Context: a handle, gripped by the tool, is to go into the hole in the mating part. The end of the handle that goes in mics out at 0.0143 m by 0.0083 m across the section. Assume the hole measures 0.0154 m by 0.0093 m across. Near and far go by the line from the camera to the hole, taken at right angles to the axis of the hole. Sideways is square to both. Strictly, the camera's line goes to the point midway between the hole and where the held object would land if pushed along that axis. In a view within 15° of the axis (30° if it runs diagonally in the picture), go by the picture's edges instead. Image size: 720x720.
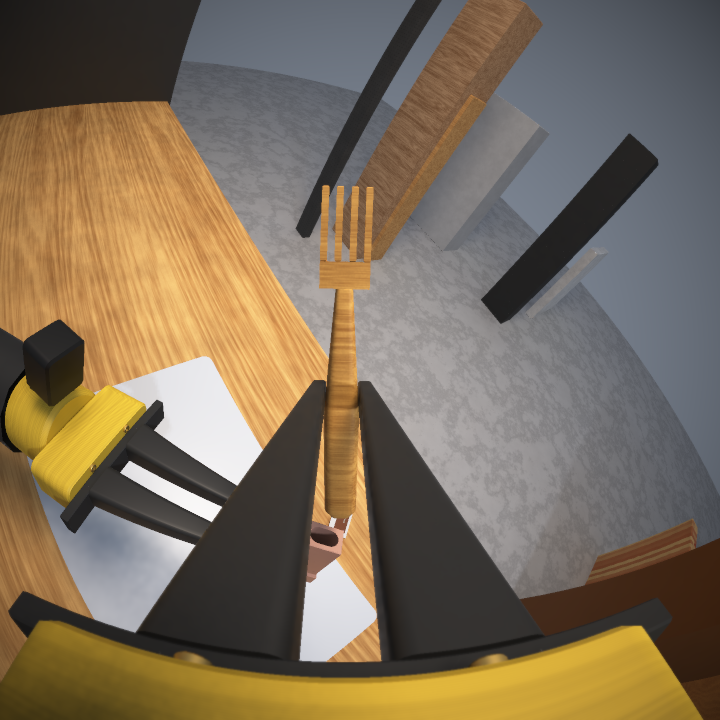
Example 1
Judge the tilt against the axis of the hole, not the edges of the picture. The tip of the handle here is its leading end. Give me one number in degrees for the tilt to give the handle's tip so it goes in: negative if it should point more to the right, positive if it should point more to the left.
+32°
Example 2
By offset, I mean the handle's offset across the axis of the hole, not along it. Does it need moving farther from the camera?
No.
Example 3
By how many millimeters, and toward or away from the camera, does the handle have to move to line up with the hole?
2 mm toward the camera.
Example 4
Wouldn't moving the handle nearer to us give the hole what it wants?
Yes
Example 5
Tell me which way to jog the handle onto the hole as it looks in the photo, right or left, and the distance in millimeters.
Right, 2 millimeters
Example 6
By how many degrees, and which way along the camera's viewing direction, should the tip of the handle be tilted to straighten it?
4° away from the camera
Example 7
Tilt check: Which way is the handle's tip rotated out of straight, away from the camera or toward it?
The tip is rotated 4° toward the camera.
